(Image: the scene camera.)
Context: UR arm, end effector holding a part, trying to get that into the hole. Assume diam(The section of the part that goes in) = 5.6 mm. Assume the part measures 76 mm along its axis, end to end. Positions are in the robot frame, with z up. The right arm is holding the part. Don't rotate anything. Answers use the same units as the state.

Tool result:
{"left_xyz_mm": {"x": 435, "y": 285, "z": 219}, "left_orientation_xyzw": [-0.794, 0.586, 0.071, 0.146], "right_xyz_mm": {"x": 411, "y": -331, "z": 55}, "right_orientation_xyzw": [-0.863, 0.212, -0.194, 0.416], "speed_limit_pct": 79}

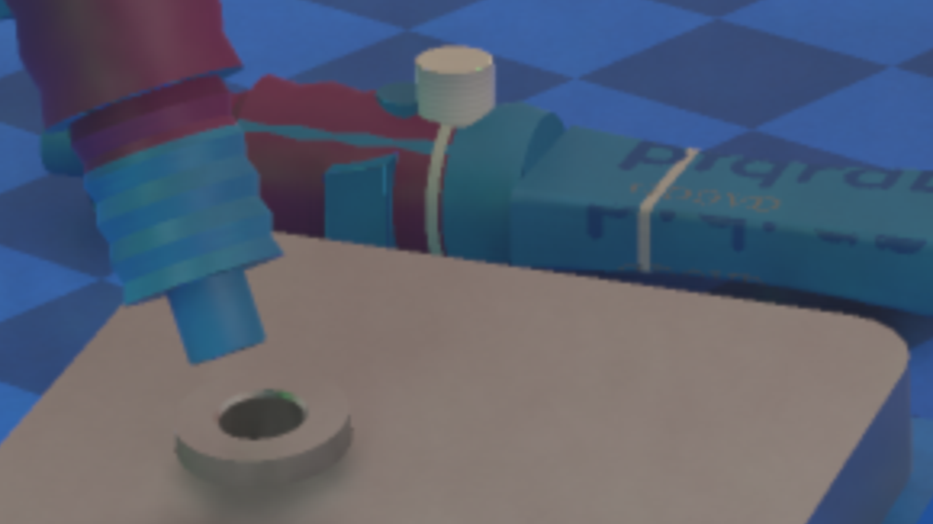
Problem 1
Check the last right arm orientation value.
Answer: [-0.863, 0.212, -0.194, 0.416]
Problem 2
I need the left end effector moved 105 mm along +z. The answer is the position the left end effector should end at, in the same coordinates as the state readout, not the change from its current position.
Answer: {"x": 435, "y": 285, "z": 324}
